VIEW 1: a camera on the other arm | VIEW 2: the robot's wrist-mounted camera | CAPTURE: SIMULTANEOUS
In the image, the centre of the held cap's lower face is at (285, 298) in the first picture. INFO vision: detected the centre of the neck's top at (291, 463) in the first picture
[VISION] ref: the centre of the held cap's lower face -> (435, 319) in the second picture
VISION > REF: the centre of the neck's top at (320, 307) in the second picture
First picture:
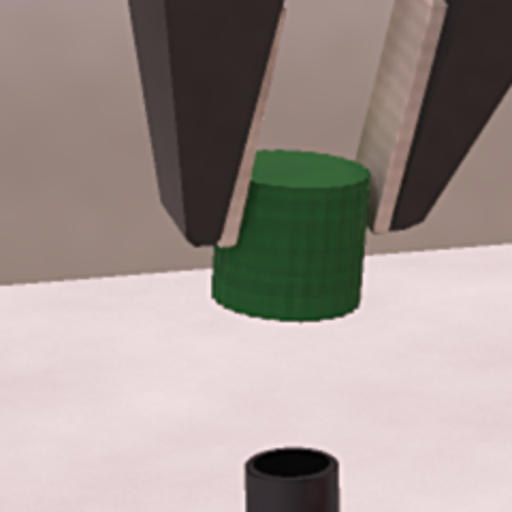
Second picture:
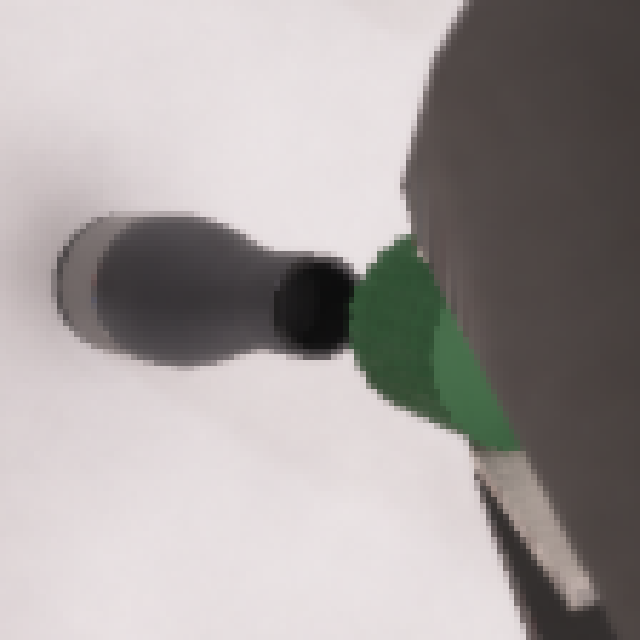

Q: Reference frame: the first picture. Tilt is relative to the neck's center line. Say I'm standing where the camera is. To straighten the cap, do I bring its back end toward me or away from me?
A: Away
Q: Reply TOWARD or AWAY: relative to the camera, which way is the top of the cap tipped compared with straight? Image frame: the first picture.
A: TOWARD
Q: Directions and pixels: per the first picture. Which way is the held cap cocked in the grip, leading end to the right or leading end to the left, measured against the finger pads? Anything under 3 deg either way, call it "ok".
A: ok
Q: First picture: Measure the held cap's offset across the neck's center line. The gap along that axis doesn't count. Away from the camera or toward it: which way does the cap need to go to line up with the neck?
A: toward
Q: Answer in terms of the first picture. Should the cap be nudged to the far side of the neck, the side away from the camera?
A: No
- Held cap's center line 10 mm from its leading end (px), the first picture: (291, 213)
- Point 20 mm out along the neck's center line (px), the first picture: (286, 296)
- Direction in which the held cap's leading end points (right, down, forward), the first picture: [-0.06, 0.96, 0.29]
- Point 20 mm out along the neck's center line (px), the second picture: (422, 319)
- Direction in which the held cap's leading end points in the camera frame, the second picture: [-0.27, -0.16, 0.95]
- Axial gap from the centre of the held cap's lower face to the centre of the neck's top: 19.3 mm
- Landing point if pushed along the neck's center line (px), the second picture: (335, 308)
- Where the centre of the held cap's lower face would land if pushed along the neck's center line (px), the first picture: (290, 458)
